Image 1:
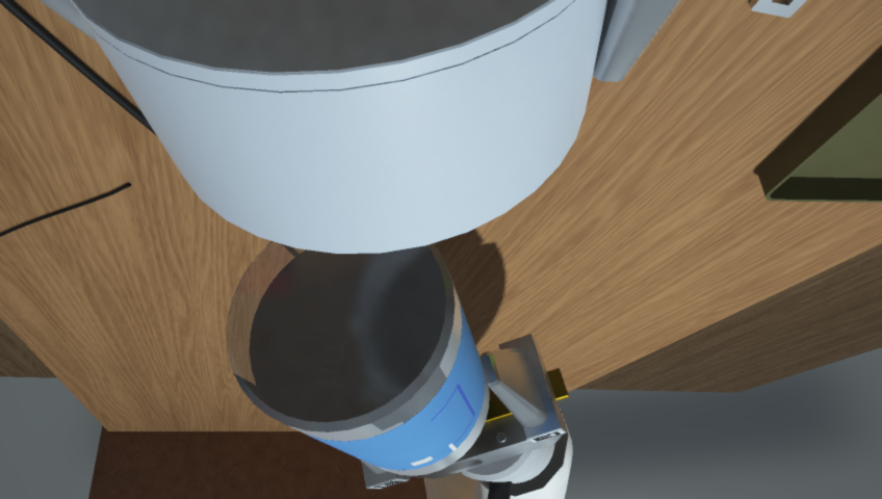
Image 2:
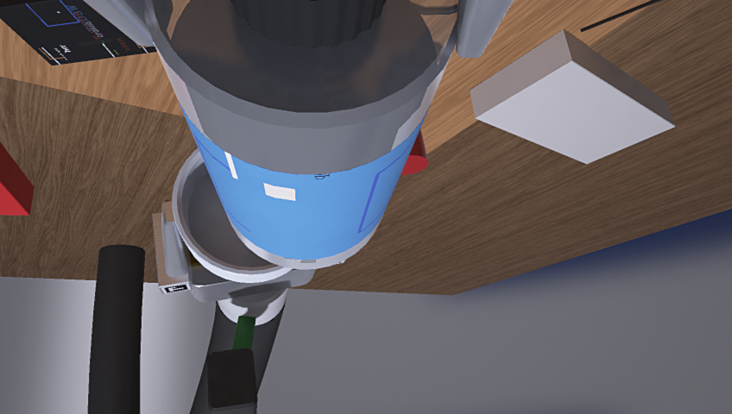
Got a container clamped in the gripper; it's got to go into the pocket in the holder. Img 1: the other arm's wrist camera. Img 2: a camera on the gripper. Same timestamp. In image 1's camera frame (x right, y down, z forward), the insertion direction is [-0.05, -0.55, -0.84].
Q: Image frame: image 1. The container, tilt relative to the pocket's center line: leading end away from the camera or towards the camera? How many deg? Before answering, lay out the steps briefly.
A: Leading end at (335, 308)
50 mm back along its center line: (382, 359)
If it were straight, that would be at (365, 377)
The difference has a component of 11.4 px away from the camera
At about 2.77 px/mm, that's 11.4 / 2.77 = 4.1 mm
Its tail end leans asin(4.1 / 50) = 5° that way, so its leading end points towards the camera
=> 5 degrees towards
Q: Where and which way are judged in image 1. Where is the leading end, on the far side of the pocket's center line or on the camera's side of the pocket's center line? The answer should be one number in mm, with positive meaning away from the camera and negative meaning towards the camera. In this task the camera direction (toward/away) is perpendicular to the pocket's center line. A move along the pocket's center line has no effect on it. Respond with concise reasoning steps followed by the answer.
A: Image 1: leading end at (335, 308), pocket at (377, 81)
Image 2: leading end at (306, 193), pocket at (253, 199)
Let g be the gap along the axis, d the offset away from image 1's camera, and s the offset to the right in image 1
s ≈ -22.6 mm
In image 1 it looks 54.6 mm out along the axis: 0.76 g - 0.64 d - 0.08 s = 54.6
In image 2 it looks 3.5 mm out along the axis: 0.26 g + 0.95 d + 0.18 s = 3.5
Solving: g = 61.9 mm, d = -9.0 mm
=> -9.0
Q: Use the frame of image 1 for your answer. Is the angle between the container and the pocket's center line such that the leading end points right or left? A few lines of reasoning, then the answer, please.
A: Leading end at (335, 308)
50 mm back along its center line: (382, 359)
If it were straight, that would be at (365, 377)
The difference has a component of 20.6 px right
At about 3.03 px/mm, that's 20.6 / 3.03 = 6.8 mm
Its tail end leans asin(6.8 / 50) = 8° that way, so its leading end points left
=> left
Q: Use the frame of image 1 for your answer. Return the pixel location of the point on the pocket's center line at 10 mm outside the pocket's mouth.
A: (384, 120)
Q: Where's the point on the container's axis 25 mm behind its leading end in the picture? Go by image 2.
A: (306, 166)
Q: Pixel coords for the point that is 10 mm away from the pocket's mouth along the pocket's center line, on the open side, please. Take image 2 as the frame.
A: (253, 193)
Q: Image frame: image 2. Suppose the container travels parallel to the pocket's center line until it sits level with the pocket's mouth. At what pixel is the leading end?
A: (292, 226)
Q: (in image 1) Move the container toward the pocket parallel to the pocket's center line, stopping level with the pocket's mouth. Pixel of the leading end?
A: (266, 146)
